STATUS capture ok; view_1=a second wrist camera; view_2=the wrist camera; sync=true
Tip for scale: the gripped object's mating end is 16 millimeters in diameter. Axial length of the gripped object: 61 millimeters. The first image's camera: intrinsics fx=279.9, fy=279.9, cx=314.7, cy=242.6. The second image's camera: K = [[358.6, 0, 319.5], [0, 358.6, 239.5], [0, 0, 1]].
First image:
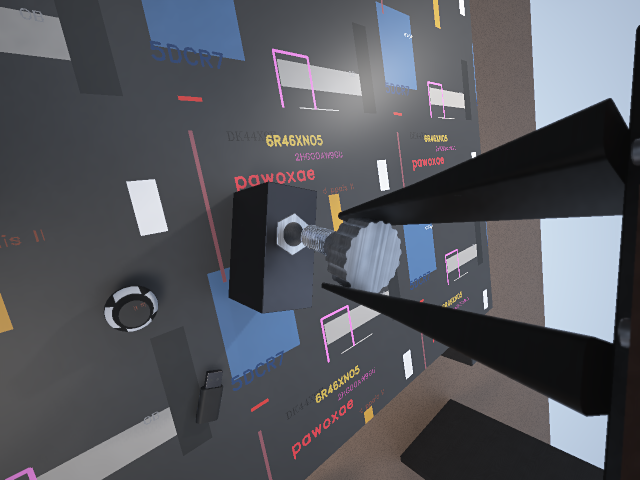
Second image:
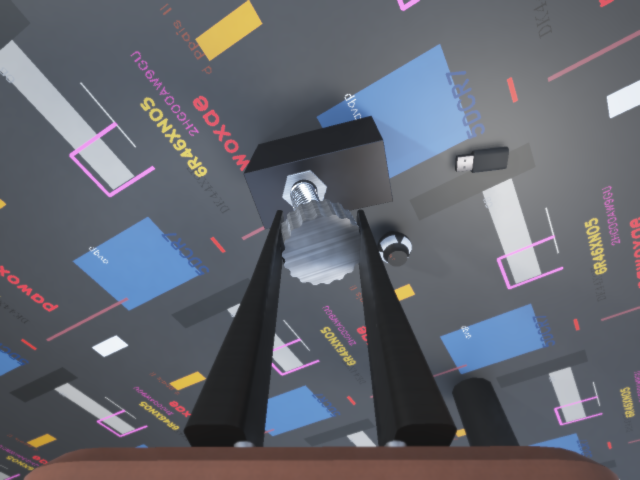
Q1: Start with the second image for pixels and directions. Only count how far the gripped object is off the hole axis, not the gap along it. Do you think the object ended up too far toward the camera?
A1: Yes
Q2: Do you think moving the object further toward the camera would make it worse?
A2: Yes
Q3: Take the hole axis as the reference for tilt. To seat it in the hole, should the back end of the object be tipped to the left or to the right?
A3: left
